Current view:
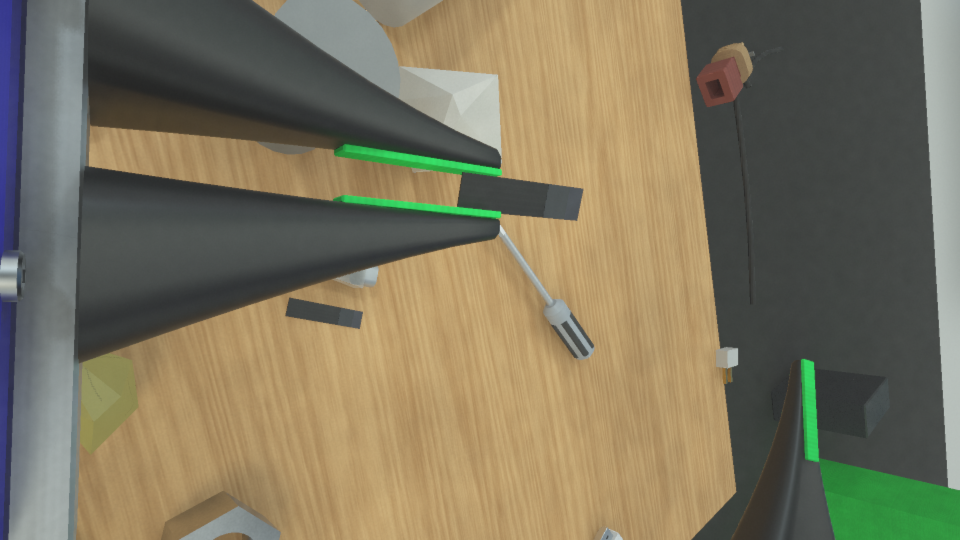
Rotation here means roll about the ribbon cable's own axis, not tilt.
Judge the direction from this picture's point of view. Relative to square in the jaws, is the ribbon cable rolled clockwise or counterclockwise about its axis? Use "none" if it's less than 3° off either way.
Clockwise
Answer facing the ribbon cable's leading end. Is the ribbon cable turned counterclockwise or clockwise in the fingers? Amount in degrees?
15° counterclockwise
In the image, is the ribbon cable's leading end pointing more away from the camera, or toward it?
Away
